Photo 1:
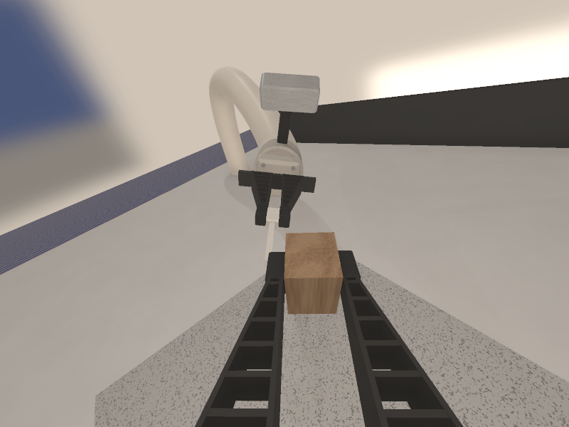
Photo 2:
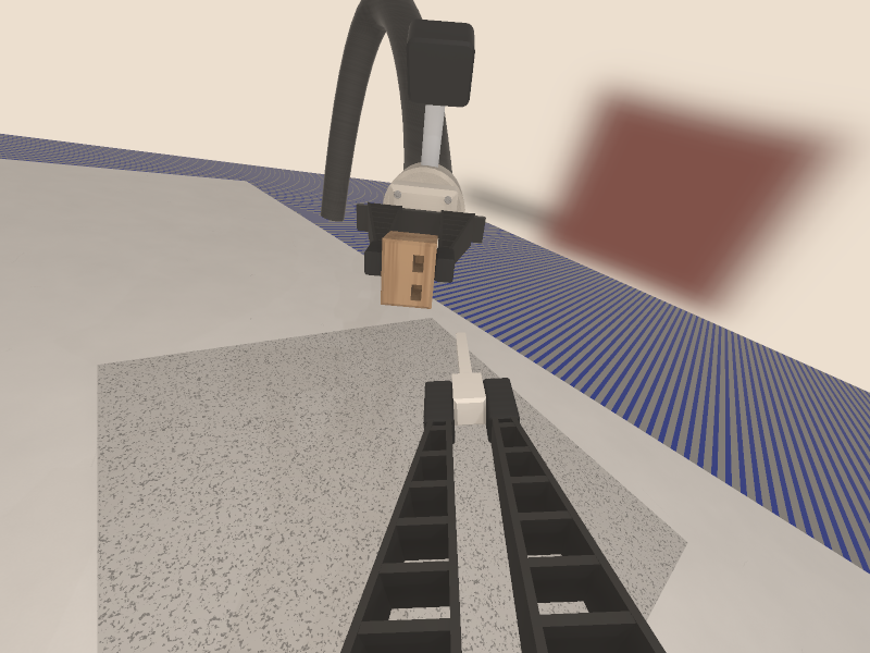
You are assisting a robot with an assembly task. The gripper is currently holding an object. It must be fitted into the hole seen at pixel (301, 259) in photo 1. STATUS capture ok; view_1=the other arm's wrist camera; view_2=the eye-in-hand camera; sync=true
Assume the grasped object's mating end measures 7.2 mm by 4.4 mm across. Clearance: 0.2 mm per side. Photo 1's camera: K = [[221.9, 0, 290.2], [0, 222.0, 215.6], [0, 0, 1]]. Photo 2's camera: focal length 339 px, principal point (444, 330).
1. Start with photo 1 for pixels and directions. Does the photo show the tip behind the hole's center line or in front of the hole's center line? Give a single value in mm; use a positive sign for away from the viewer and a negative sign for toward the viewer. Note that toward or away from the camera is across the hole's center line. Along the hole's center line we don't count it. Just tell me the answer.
18.9

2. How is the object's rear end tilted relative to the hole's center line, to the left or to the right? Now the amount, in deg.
0 degrees

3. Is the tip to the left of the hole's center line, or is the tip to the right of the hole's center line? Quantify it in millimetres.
Left, 20.7 mm

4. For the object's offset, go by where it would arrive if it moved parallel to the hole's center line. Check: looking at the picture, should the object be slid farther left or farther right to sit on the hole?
Farther right

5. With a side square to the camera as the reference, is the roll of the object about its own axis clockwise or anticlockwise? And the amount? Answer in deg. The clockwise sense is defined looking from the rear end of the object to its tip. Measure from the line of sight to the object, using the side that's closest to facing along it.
Unclear from this view: somewhere between 13 degrees clockwise and 16 degrees anticlockwise. I'd look again from closer, or from another side.
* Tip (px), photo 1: (267, 263)
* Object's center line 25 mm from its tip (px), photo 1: (270, 236)
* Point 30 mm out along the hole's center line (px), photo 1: (300, 224)
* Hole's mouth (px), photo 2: (416, 292)
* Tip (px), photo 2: (460, 339)
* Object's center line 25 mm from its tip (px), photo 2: (464, 366)
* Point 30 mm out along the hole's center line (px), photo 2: (410, 315)
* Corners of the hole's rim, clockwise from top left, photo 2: (411, 284), (422, 285), (420, 301), (410, 300)
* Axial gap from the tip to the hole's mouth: 10.8 mm
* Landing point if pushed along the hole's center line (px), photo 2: (459, 330)
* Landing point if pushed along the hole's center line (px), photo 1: (266, 277)
